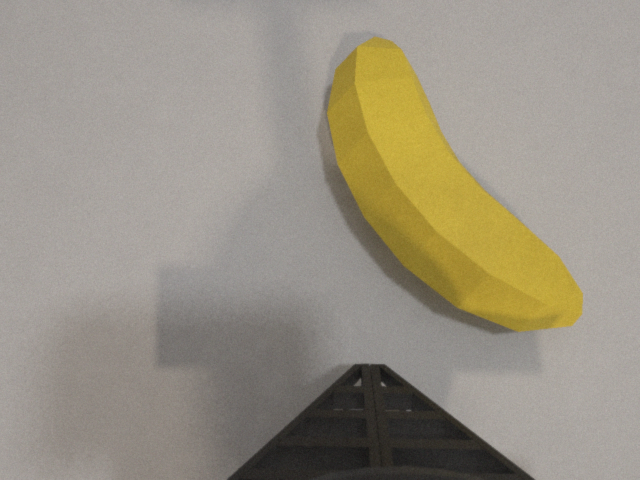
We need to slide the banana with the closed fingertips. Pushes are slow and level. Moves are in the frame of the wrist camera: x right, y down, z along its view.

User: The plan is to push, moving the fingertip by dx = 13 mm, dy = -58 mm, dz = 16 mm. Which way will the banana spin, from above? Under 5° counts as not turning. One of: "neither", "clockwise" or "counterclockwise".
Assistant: clockwise

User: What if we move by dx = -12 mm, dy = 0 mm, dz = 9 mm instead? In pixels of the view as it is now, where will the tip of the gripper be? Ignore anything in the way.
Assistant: (323, 361)

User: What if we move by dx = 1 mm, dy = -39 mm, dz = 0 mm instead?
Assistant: (372, 226)

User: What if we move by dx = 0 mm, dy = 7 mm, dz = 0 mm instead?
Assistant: (369, 396)
